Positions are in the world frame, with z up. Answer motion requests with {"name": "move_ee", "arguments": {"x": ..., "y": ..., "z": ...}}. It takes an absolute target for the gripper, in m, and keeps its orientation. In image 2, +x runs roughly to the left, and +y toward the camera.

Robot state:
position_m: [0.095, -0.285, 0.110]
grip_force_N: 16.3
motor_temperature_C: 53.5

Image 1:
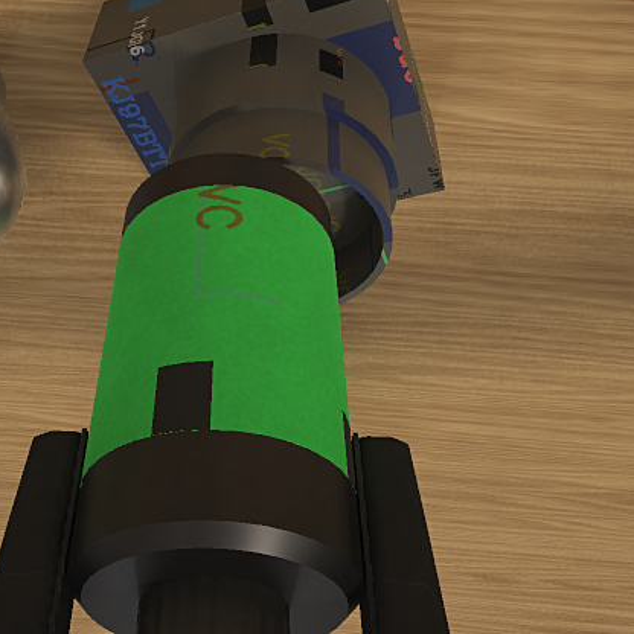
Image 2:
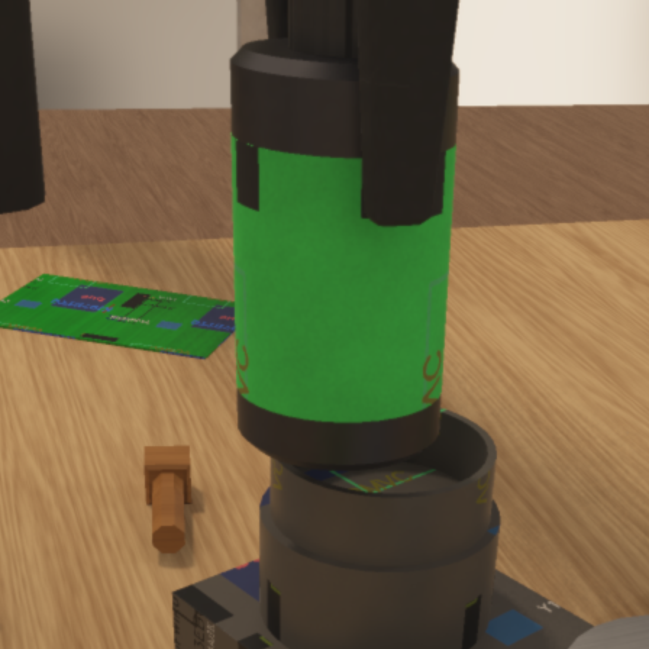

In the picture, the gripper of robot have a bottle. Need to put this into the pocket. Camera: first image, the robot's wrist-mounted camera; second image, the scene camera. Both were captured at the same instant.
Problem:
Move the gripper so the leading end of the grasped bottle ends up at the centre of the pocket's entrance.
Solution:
{"name": "move_ee", "arguments": {"x": 0.087, "y": -0.298, "z": 0.103}}
